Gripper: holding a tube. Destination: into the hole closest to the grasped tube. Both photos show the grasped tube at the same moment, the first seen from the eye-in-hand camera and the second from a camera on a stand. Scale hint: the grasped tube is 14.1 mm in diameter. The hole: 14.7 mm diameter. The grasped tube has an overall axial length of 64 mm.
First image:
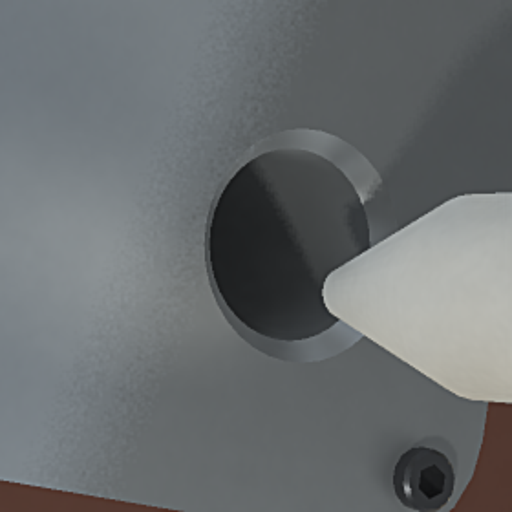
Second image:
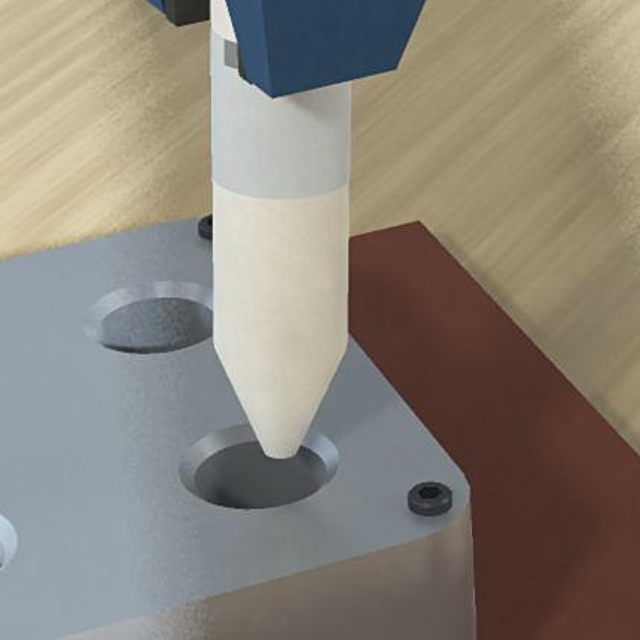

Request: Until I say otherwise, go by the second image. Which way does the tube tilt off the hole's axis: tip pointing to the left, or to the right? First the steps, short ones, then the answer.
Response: Tip at (280, 451)
30 mm back along its center line: (281, 190)
If it were straight, that would be at (258, 204)
The difference has a component of 23.5 px to the right
At about 9.74 px/mm, that's 23.5 / 9.74 = 2.4 mm
Its back end leans asin(2.4 / 30) = 5° that way, so its tip points to the left
=> Left
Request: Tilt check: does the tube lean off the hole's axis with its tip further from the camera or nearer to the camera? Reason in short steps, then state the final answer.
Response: If it were straight, the tube would be seen about 58° from end-on
It's seen about 64° from end-on
Its back end leans 64 - 58 = 6° further from the camera, so its tip points nearer to the camera
=> Nearer
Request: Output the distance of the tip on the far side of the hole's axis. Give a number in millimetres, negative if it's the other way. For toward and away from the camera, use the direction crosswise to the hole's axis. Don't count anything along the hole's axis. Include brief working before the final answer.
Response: The second image: tip at (280, 451), hole at (259, 464)
The first image: tip at (340, 293), hole at (303, 245)
Let g be the gap along the axis, d the offset away from the second image's camera, and s the offset to the right in the second image
s ≈ 2.4 mm
In the second image it looks 1.2 mm out along the axis: 0.84 g + 0.54 d = 1.2
In the first image it looks 3.3 mm across the axis (down is positive): -0.91 d + 0.41 s = 3.3
Solving: g = 3.1 mm, d = -2.5 mm
=> -2.5
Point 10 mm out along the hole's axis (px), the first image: (393, 252)
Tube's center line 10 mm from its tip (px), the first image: (447, 296)
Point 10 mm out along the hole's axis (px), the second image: (251, 386)
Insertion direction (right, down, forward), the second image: [0.05, 0.85, 0.52]
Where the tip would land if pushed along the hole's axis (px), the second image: (282, 474)
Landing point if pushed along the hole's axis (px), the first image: (314, 290)
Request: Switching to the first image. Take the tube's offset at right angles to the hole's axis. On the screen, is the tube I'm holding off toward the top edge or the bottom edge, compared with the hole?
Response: bottom
